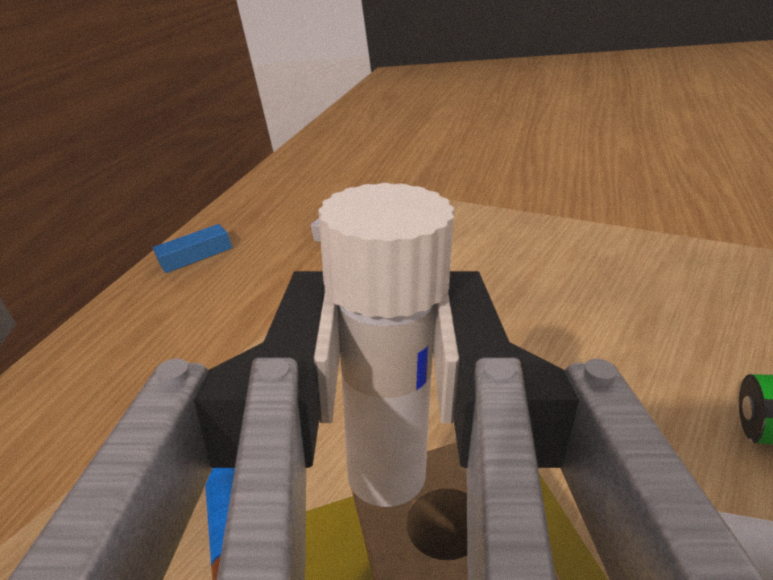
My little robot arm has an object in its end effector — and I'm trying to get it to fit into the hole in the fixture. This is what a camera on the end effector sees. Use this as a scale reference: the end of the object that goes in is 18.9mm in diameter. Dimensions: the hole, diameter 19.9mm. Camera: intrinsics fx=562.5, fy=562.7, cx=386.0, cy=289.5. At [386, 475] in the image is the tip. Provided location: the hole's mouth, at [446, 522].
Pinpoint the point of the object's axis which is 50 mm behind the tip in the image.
[386, 306]
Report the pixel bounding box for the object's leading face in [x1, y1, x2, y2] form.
[351, 448, 421, 505]
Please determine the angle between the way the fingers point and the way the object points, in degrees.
90°
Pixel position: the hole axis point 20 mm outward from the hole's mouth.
[440, 469]
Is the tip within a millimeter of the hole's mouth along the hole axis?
No
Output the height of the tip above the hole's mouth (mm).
14 mm
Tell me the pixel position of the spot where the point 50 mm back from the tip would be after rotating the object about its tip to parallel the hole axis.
[354, 308]
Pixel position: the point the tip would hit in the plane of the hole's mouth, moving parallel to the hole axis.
[393, 510]
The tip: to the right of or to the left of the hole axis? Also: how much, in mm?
Left, 13 mm
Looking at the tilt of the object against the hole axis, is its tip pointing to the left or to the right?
Left
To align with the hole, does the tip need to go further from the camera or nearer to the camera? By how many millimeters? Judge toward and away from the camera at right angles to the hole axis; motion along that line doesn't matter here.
Nearer, 6 mm
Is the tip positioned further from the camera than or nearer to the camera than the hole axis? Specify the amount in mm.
Further, 6 mm
